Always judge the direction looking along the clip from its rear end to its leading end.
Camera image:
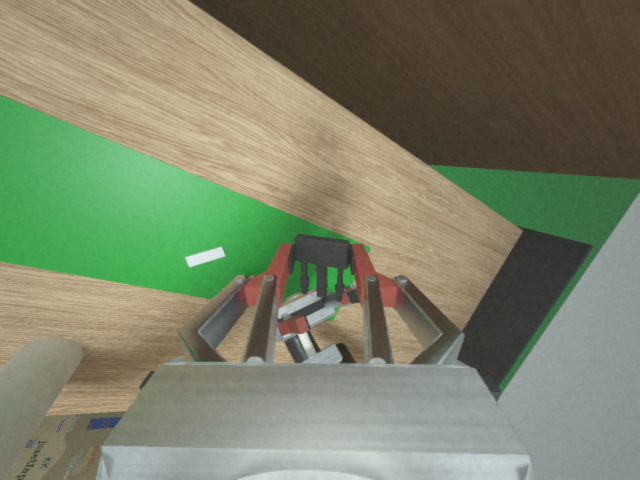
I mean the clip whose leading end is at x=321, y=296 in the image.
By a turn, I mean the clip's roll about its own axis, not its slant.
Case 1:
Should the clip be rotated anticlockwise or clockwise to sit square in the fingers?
Anticlockwise
